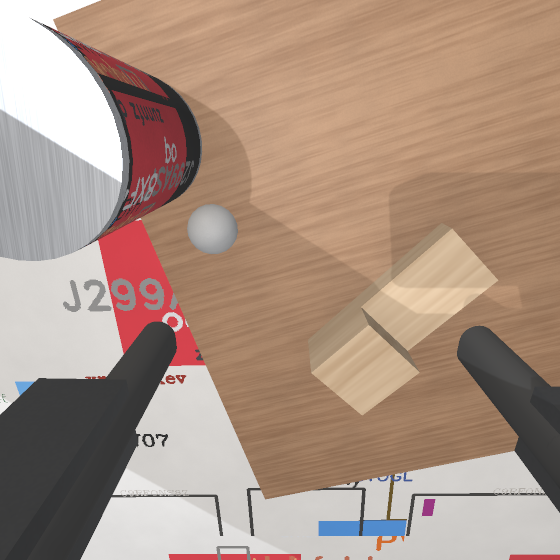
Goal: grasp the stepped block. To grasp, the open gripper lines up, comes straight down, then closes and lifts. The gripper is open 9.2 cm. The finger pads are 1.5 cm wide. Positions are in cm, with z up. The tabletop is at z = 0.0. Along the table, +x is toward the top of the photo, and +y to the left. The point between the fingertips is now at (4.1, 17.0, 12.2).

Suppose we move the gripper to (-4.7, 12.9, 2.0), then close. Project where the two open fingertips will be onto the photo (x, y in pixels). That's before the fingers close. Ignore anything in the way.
(291, 374) and (427, 376)

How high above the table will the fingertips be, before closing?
2.0 cm

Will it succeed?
No

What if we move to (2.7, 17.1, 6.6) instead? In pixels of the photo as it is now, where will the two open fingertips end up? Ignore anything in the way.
(210, 304) and (398, 306)

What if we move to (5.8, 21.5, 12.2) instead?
(29, 290) and (319, 293)
